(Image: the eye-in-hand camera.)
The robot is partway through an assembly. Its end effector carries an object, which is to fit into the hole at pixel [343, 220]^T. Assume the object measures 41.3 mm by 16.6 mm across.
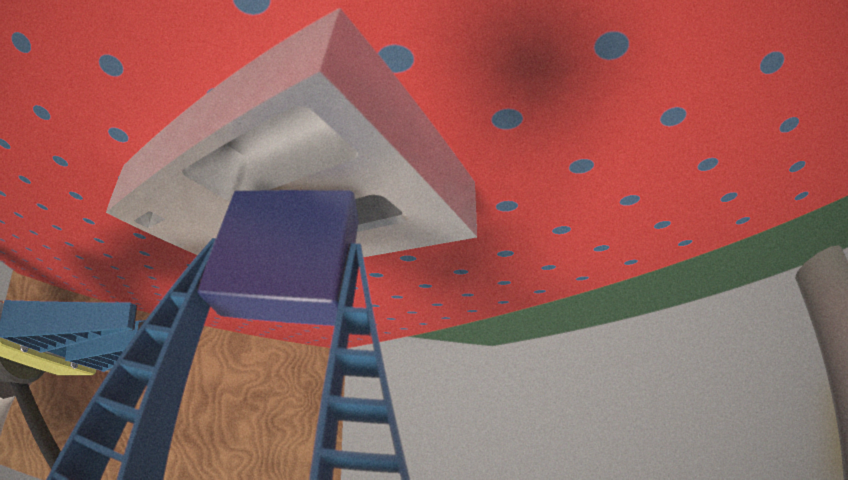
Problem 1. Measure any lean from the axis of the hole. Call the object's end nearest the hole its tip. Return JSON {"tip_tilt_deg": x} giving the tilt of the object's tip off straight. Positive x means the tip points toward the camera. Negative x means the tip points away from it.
{"tip_tilt_deg": -11}
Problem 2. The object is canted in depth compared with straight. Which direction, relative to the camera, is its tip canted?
Away from the camera
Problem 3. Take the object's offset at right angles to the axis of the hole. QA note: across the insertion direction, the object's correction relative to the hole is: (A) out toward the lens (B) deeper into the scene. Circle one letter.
B
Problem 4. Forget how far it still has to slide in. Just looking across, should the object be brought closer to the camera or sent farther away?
farther away
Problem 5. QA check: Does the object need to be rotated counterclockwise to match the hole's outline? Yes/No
Yes
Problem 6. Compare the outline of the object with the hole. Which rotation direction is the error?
Clockwise
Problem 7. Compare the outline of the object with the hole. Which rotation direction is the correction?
Counterclockwise
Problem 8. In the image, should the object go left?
No
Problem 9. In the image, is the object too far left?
Yes
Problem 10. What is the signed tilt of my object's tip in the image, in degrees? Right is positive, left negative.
3°
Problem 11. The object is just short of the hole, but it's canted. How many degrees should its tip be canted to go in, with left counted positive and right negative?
+3°
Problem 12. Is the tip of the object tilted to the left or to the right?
The tip is tilted to the right.
